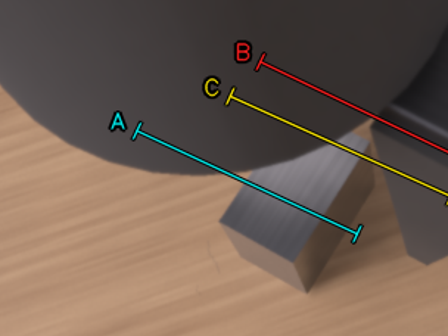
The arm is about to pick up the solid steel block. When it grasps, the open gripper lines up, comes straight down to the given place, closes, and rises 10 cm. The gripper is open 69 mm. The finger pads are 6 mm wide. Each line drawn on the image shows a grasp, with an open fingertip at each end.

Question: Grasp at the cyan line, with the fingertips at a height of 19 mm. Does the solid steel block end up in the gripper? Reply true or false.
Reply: true
